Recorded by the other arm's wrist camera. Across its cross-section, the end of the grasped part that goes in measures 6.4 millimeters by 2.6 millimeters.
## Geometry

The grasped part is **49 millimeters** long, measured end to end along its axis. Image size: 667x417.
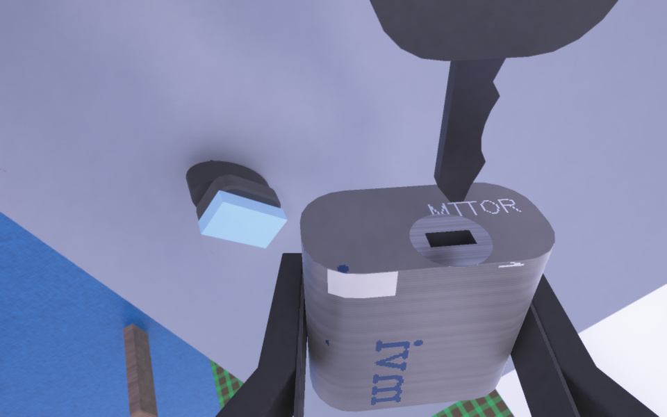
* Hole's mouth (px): [450, 238]
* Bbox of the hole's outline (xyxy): [424, 230, 477, 247]
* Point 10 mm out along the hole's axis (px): [461, 184]
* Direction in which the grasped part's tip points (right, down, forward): [0.04, 0.77, 0.63]
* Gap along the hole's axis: 5.8 mm
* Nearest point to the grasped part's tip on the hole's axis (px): [456, 208]
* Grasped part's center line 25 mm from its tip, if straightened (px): [490, 19]
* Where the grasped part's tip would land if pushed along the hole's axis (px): [448, 226]
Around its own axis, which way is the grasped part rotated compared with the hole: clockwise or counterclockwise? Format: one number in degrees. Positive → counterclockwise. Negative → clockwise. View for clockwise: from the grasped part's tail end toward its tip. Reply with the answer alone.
-3
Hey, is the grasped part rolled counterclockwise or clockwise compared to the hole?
Clockwise
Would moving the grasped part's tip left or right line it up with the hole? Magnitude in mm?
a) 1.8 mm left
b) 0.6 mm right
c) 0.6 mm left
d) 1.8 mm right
b
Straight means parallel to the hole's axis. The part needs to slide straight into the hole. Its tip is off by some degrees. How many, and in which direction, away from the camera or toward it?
3 degrees, away from the camera.
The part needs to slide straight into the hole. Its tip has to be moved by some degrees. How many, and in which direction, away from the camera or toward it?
3 degrees, toward the camera.
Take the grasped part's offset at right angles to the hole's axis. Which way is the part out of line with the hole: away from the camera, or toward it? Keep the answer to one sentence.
It is out of line away from the camera.
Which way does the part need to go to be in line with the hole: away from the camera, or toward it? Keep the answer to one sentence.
It needs to go toward the camera.
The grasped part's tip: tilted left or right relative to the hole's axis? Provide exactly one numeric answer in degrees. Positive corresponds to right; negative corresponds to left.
0
